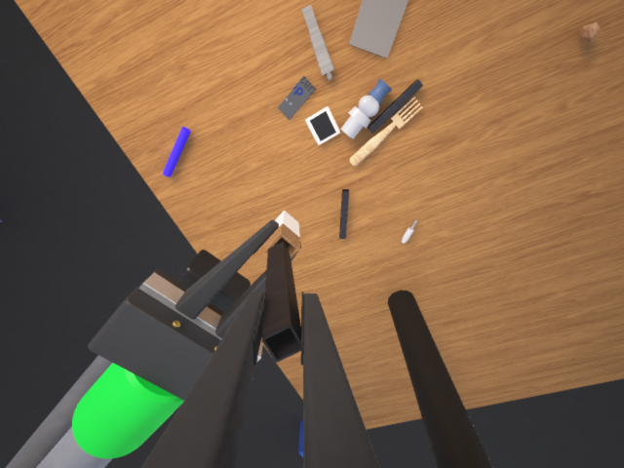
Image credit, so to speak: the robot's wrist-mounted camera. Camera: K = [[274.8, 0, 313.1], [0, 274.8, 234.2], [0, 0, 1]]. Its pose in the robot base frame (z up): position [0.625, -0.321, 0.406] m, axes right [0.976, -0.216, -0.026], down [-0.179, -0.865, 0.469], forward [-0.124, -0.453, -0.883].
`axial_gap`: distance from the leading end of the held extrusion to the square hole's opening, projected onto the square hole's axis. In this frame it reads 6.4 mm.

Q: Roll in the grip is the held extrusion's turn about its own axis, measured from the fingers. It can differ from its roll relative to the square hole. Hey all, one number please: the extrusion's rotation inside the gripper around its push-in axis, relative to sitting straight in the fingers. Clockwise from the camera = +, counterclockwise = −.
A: -27°
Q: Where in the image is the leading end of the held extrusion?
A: (279, 252)
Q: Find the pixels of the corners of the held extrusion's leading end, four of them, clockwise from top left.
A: (267, 249), (283, 241), (290, 255), (275, 263)
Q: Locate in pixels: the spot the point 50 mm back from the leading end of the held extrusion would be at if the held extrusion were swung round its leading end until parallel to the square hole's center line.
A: (273, 300)
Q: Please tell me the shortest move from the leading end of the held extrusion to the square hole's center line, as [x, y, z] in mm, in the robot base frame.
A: [1.3, -1.6, 0.0]
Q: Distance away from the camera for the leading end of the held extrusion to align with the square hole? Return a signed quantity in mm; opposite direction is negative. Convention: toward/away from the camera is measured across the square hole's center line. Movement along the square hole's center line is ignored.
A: 1.0
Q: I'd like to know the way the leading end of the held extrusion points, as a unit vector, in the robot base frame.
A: [-0.20, -0.16, -0.97]
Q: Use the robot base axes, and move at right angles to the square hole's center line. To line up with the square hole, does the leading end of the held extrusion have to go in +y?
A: No
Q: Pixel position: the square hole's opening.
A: (282, 250)
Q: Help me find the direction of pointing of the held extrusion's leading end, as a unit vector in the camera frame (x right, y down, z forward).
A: [-0.13, -0.28, 0.95]
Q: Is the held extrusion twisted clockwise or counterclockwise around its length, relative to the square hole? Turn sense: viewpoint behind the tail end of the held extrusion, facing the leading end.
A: Clockwise
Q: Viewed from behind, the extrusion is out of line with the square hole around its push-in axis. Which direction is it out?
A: Clockwise
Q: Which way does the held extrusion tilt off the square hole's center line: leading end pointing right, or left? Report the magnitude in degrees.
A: Left, 3°
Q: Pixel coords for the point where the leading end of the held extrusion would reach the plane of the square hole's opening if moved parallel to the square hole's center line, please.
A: (279, 248)
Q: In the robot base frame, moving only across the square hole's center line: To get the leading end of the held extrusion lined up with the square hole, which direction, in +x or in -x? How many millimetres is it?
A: +x, 1.3 mm
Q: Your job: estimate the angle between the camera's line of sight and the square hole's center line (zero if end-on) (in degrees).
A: 23°
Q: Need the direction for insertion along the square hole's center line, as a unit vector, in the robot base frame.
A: [-0.12, -0.12, -0.99]
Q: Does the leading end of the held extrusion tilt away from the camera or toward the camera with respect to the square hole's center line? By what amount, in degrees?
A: Away, 4°
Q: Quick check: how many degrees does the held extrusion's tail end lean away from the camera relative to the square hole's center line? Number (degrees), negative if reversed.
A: -4
